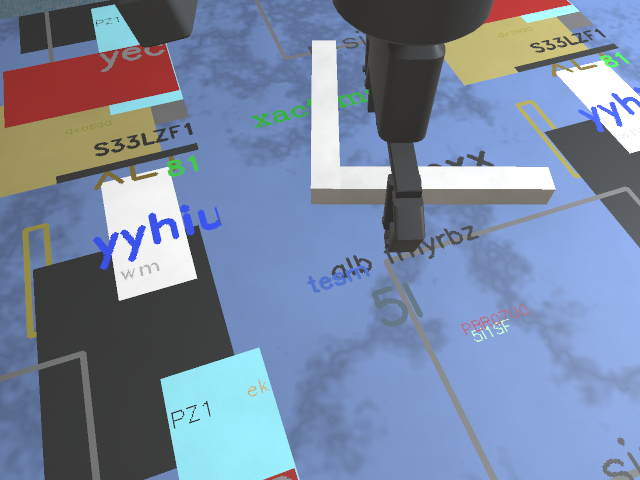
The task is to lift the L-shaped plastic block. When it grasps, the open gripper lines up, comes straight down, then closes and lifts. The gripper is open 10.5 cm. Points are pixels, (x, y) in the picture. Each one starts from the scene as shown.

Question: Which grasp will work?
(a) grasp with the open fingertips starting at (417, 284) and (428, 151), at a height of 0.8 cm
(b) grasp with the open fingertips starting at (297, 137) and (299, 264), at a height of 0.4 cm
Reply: (a)

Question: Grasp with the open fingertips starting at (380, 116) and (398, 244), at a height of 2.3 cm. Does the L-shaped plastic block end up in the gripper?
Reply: No

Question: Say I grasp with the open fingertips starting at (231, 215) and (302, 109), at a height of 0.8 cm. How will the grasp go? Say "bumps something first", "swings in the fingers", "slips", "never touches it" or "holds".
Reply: bumps something first
